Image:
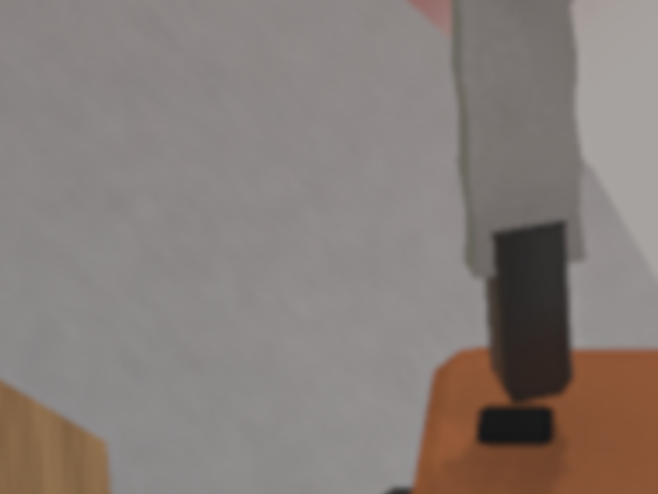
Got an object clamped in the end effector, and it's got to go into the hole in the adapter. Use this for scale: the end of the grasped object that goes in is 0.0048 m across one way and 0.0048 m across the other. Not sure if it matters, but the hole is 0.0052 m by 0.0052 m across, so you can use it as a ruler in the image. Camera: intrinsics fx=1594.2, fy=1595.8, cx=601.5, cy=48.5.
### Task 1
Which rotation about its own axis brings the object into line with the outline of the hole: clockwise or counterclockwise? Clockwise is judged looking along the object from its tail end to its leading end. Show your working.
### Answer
Across its leading end, its midline runs from (505, 391) to (558, 381)
Matched to the hole, that would run from (504, 388) to (560, 385)
So it's rolled about 17° counterclockwise
So: clockwise
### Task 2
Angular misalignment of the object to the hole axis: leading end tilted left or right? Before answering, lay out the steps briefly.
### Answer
Leading end at (532, 386)
20 mm back along its center line: (516, 98)
If it were straight, that would be at (532, 101)
The difference has a component of 16.4 px left
At about 16.01 px/mm, that's 16.4 / 16.01 = 1.0 mm
Its tail end leans asin(1.0 / 20) = 3° that way, so its leading end points right
So: right
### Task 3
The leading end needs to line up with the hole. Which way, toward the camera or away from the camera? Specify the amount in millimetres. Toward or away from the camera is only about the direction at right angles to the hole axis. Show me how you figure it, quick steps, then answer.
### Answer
Leading end at (532, 386), hole at (515, 425)
Gap along the axis ≈ 2.5 mm
Pushed straight in, it lands at (532, 420)
Its miss has a component of 4.2 px away from the camera
Scale that way ≈ 7.89 px/mm
Offset = 4.2 / 7.89 = 0.5 mm
So: toward, 0.5 mm
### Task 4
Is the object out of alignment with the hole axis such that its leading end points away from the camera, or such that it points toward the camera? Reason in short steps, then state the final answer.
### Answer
If it were straight, the object would be seen about 61° from end-on
It's seen about 62° from end-on
Its tail end leans 62 - 61 = 1° away from the camera, so its leading end points toward the camera
So: toward
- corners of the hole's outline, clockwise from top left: (478, 404), (555, 405), (554, 446), (474, 445)
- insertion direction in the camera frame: [-0.01, 0.95, 0.30]
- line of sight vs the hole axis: 59°
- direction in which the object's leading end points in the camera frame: [0.04, 0.96, 0.28]
